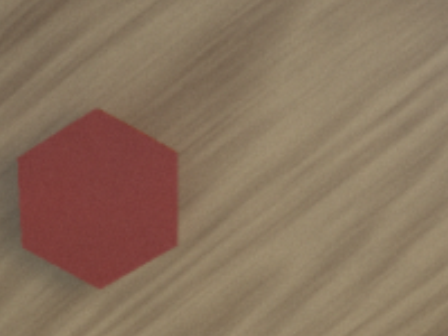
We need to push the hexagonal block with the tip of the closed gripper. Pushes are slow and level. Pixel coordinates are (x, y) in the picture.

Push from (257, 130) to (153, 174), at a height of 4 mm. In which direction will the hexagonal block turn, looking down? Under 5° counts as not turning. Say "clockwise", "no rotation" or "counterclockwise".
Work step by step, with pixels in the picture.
In the picture, it goes mostly left.
The center of mass is at (99, 198).
The push's line passes through the center of mass.
Pushing left, through the center of mass, slides it with almost no turn.
Answer: no rotation
